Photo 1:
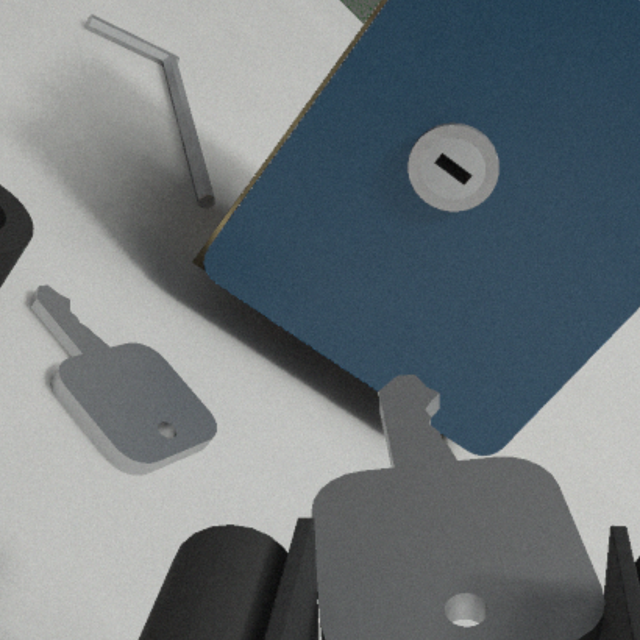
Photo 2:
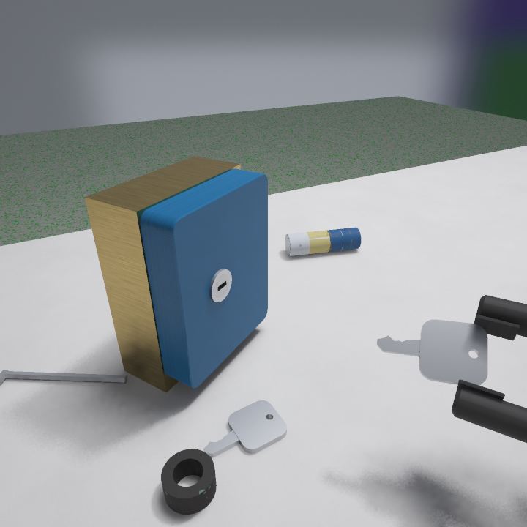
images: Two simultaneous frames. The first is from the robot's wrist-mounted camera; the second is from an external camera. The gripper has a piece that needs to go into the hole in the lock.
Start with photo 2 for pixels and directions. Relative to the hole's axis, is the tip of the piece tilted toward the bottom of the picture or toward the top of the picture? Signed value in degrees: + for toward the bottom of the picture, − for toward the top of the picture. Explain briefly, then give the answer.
Tip at (377, 342)
30 mm back along its center line: (448, 351)
If it were straight, that would be at (446, 366)
The difference has a component of 14.9 px toward the top of the picture
At about 2.33 px/mm, that's 14.9 / 2.33 = 6.4 mm
Its back end leans asin(6.4 / 30) = 12° that way, so its tip points toward the bottom of the picture
=> 12
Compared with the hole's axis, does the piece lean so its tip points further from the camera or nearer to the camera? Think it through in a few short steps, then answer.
If it were straight, the piece would be seen about 81° from end-on
It's seen about 87° from end-on
Its back end leans 87 - 81 = 6° further from the camera, so its tip points nearer to the camera
=> Nearer
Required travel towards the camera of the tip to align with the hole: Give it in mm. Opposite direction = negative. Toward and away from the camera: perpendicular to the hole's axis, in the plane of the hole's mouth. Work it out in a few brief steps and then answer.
Photo 2: tip at (377, 342), hole at (222, 286)
Photo 1: tip at (406, 383), hole at (453, 169)
Let g be the gap along the axis, d the offset away from photo 2's camera, and s the offset downward in photo 2
s ≈ 1.1 mm
In photo 2 it looks 75.3 mm out along the axis: 0.86 g + 0.52 d = 75.3
In photo 1 it looks 27.9 mm out along the axis: 0.33 g + 0.88 d + 0.35 s = 27.9
Solving: g = 88.8 mm, d = -2.0 mm
=> -2.0
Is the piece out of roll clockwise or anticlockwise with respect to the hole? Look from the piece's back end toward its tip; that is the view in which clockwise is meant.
Anticlockwise
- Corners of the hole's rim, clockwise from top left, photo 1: (442, 152), (472, 175), (464, 185), (433, 162)
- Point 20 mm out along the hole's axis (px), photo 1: (448, 202)
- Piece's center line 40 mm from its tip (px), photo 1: (466, 624)
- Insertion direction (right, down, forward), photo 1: [0.04, -0.41, 0.91]
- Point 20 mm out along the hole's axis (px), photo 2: (252, 296)
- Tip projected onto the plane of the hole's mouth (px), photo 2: (219, 287)
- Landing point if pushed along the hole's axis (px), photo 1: (446, 161)
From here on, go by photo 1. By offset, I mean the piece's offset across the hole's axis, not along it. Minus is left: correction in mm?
1.7 mm
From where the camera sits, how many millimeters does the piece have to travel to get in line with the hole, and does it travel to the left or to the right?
1.7 mm, to the right
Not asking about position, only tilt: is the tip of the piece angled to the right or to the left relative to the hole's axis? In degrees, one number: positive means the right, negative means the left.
-14
